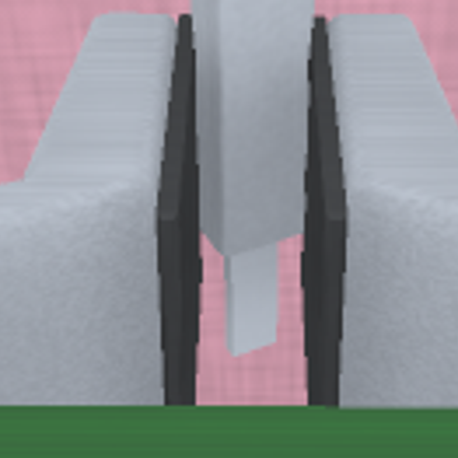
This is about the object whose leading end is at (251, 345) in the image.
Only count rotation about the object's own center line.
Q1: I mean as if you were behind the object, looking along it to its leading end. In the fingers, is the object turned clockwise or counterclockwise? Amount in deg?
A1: Counterclockwise, 27°
